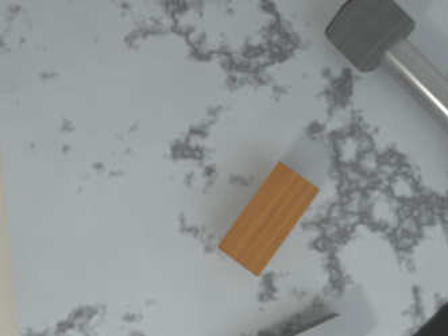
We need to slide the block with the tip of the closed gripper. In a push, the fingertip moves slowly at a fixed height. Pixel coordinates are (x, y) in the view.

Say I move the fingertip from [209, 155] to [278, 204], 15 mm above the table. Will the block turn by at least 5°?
Yes.
